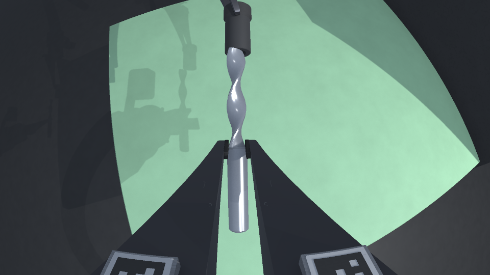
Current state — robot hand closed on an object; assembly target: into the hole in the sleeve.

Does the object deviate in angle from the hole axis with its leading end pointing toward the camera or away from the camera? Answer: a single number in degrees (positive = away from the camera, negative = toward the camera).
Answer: 1
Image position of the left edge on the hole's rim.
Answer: (229, 53)
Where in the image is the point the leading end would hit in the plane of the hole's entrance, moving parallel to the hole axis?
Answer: (235, 38)
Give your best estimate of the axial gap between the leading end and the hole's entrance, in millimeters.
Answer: 9.4 mm
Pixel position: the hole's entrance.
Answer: (237, 53)
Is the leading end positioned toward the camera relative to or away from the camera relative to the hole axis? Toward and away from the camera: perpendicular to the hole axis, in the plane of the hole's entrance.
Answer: toward
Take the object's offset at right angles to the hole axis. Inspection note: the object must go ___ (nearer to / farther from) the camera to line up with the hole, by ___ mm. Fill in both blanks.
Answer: Farther from, 26.1 mm
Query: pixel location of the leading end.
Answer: (235, 50)
